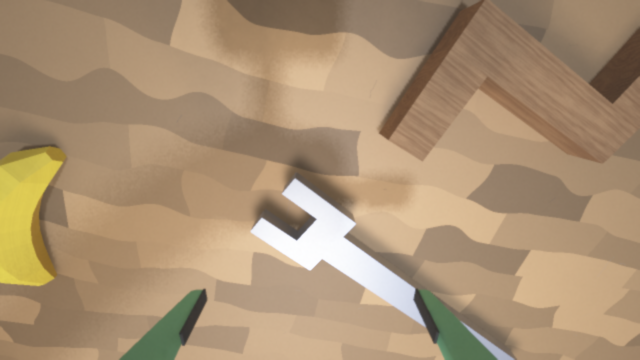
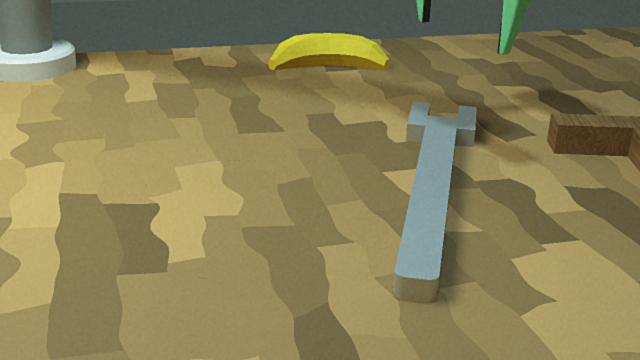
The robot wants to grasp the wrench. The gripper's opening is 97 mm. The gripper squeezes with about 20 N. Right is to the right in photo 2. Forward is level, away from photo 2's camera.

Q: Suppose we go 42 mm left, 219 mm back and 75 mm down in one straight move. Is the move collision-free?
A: Yes.
